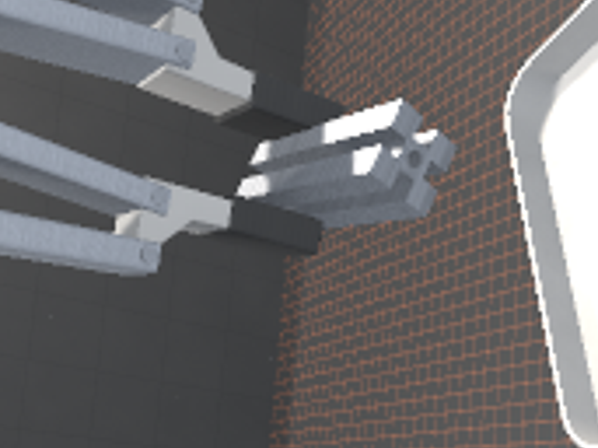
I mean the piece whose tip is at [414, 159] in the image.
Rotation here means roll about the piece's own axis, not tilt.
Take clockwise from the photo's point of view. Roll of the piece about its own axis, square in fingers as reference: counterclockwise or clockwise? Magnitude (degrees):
17° clockwise

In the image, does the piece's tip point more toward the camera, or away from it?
Toward

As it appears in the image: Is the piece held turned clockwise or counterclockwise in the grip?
Clockwise

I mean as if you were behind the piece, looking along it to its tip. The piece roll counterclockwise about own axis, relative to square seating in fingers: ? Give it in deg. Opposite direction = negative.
17
